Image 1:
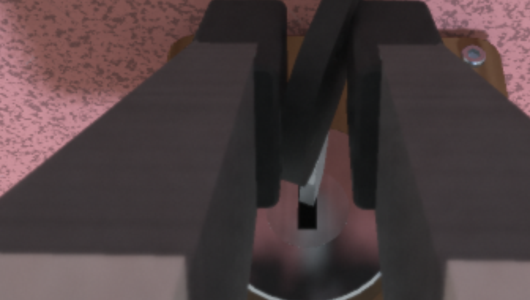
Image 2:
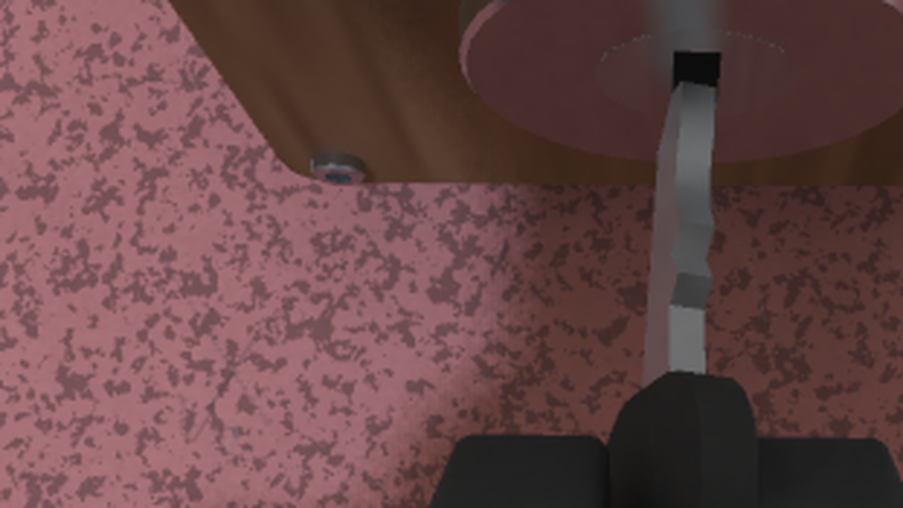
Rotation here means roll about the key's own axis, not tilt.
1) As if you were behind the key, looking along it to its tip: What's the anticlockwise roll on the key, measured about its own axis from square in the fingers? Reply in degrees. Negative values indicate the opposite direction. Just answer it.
-18

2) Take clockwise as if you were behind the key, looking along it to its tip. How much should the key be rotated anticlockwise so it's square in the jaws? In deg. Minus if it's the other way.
18

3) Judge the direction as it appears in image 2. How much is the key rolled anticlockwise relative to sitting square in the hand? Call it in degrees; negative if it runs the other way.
-18
